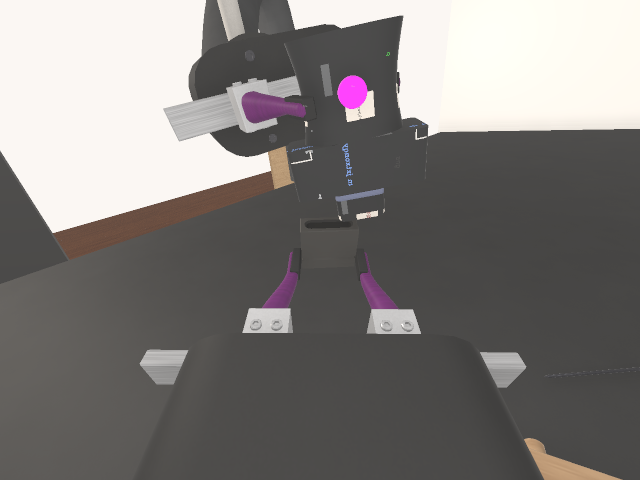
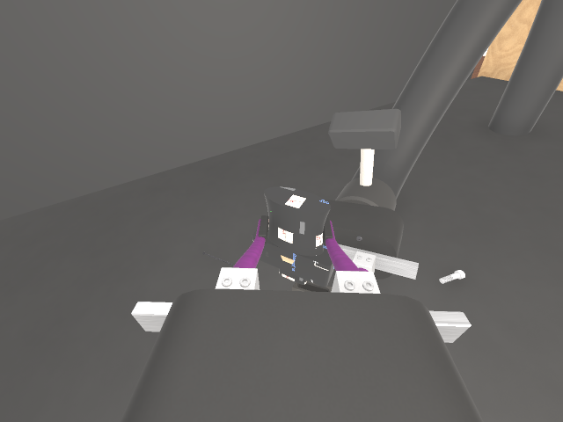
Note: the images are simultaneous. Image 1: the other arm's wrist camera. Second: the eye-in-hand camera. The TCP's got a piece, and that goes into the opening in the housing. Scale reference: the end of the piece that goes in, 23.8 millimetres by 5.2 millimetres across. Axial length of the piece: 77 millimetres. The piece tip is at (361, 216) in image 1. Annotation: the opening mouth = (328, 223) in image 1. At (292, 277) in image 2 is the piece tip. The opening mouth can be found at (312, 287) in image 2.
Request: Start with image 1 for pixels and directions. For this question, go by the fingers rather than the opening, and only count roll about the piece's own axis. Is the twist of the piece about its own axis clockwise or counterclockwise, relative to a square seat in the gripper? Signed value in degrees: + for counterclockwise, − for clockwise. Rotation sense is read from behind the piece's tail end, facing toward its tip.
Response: -25
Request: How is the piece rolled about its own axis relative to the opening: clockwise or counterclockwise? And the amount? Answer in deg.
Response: 1° clockwise
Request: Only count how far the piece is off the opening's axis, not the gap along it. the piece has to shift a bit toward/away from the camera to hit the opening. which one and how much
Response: toward, 3.1 mm
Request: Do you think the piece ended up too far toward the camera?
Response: No
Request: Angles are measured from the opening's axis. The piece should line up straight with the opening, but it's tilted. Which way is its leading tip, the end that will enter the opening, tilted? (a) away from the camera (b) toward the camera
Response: b
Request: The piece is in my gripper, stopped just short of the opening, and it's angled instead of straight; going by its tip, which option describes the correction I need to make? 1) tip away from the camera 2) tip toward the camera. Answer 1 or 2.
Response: 1
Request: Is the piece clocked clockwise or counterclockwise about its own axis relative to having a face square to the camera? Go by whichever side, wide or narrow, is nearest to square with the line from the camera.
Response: counterclockwise
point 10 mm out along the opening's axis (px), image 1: (329, 208)
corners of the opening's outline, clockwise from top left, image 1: (306, 221), (350, 219), (351, 226), (306, 227)
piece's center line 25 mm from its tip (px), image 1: (357, 170)
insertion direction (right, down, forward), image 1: [-0.01, 0.74, 0.67]
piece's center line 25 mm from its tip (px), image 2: (293, 256)
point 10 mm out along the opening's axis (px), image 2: (312, 278)
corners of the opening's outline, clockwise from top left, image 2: (300, 281), (329, 289), (326, 294), (297, 286)
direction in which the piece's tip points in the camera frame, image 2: [0.00, 0.79, 0.62]
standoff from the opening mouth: 4.4 mm
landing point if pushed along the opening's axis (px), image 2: (292, 281)
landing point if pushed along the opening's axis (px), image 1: (360, 222)
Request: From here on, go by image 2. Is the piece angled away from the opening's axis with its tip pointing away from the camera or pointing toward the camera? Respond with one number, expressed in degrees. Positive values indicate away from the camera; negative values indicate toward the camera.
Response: 11
